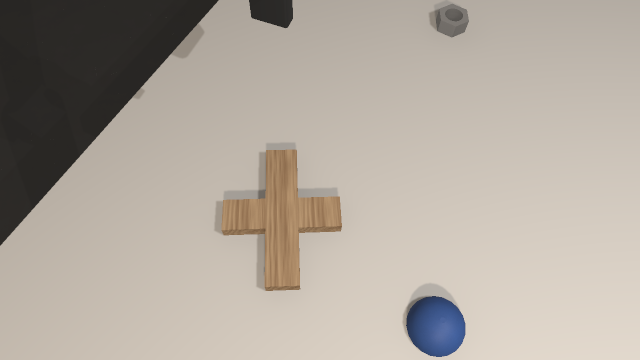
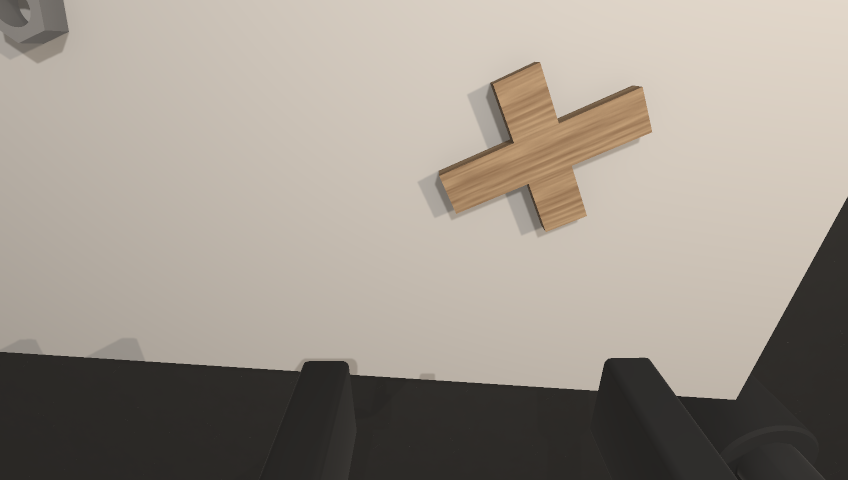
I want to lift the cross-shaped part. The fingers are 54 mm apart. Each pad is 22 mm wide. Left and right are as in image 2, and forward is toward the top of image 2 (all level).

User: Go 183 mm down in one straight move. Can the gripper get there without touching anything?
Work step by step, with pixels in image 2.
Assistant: Path of the gripper's tip: [473, 393] to [442, 173]
Height above the table: 201 mm to 18 mm
Nothing is in the way.
Answer: Yes
